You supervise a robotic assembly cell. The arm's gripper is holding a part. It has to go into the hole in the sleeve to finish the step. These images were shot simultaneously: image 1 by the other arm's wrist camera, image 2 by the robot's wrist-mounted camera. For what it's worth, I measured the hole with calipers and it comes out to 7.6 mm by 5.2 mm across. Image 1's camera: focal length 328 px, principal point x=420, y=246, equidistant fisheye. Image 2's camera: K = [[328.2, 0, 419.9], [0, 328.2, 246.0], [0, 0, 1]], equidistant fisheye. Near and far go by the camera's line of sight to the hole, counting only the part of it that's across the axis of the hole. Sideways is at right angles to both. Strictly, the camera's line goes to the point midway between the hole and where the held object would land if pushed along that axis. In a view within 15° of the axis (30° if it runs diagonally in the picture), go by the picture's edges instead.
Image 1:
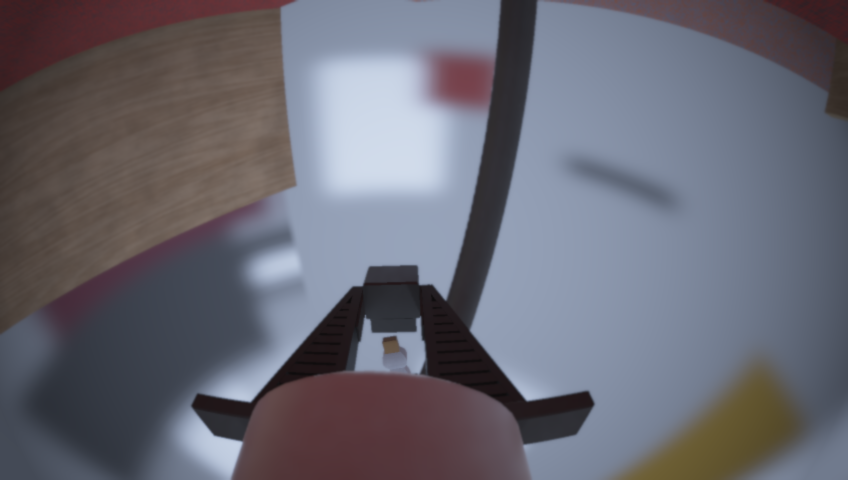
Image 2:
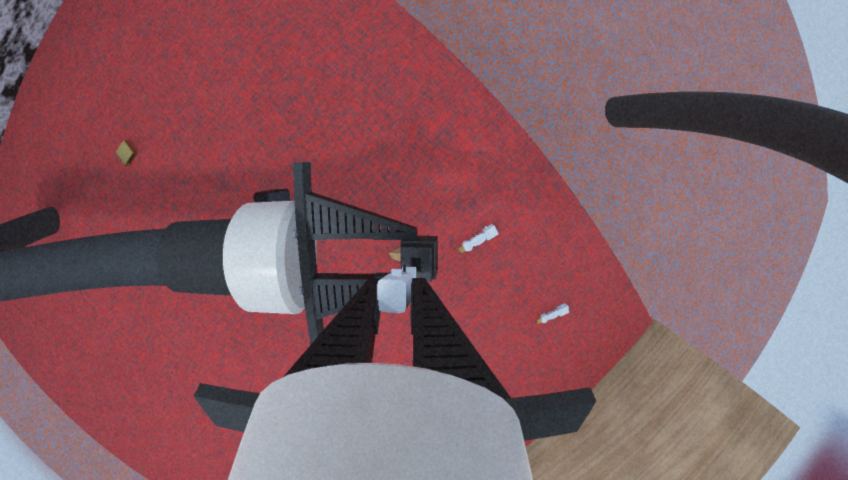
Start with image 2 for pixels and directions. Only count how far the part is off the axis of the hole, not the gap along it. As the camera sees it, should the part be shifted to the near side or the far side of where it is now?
the near side

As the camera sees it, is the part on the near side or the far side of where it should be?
the far side

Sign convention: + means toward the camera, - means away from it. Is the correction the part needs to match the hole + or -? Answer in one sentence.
The correction is +.

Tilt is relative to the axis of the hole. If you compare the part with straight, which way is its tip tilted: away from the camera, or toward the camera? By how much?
Away from the camera, 9 degrees

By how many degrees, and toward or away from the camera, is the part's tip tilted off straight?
9 degrees, away from the camera.
